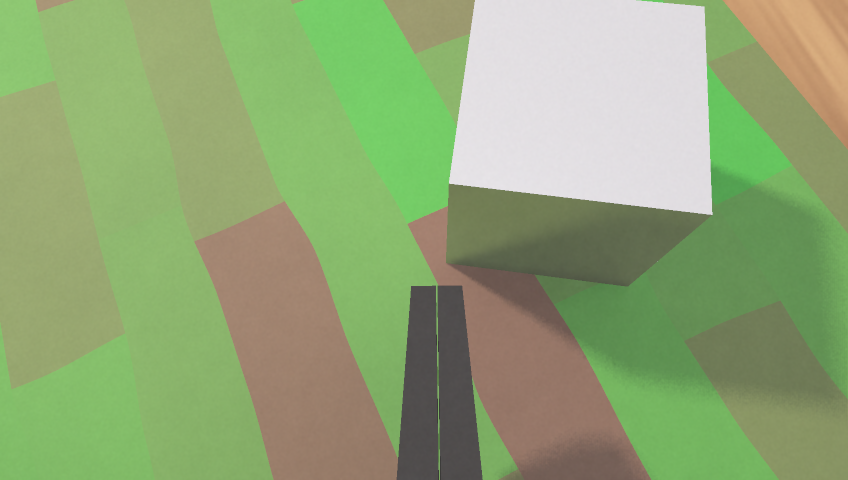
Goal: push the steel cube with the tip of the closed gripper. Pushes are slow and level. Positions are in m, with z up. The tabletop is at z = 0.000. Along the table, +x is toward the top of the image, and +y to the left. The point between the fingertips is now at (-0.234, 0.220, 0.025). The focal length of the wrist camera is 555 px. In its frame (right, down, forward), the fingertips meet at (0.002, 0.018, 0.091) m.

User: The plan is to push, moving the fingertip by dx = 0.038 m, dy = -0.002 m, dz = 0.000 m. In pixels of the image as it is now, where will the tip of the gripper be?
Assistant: (444, 143)

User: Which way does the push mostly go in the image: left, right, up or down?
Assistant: up

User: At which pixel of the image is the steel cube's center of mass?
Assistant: (559, 150)

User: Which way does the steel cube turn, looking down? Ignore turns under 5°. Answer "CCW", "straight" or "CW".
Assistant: CW
